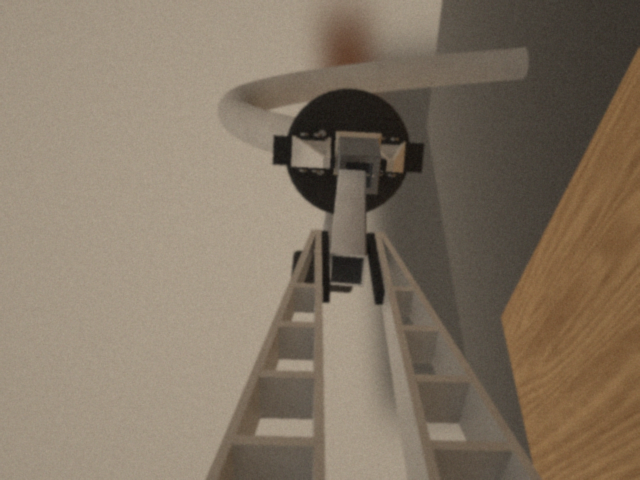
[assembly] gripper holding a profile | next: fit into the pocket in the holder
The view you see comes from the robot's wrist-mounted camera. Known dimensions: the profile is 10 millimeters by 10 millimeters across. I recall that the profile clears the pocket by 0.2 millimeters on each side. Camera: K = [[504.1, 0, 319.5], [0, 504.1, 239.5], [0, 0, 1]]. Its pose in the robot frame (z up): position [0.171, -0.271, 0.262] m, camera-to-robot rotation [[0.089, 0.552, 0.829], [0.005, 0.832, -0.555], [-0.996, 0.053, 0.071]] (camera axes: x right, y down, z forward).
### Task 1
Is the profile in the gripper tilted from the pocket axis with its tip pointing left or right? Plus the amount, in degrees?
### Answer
Right, 2.1°

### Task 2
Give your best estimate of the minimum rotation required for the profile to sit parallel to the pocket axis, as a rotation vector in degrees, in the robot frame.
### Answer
[-2, -1, -2]

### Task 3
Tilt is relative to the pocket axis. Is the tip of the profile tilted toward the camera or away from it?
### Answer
away

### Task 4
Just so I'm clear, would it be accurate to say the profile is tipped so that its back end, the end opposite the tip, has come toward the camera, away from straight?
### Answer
Yes

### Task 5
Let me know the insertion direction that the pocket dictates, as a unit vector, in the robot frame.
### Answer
[0.44, -0.90, 0.00]

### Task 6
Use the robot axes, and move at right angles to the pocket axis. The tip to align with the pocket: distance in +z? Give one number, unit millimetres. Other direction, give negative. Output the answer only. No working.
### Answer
-3.0

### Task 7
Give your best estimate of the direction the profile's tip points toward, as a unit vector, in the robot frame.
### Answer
[0.47, -0.88, -0.04]

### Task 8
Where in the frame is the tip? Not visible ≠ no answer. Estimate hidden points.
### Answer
(351, 182)

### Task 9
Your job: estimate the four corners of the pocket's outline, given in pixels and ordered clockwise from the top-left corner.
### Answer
(346, 161), (373, 163), (370, 188), (344, 186)

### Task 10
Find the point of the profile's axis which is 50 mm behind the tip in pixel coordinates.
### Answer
(348, 247)

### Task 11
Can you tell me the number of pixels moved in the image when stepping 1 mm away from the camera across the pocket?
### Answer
2.4

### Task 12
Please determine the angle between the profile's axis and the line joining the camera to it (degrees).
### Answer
21.9°

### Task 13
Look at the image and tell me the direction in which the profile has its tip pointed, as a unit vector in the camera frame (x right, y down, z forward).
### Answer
[0.07, -0.48, 0.88]

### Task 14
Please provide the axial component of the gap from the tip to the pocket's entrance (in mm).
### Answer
7.6 mm

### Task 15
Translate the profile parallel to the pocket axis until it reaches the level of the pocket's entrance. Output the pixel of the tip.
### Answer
(351, 174)

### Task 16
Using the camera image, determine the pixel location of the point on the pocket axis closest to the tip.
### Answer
(359, 182)
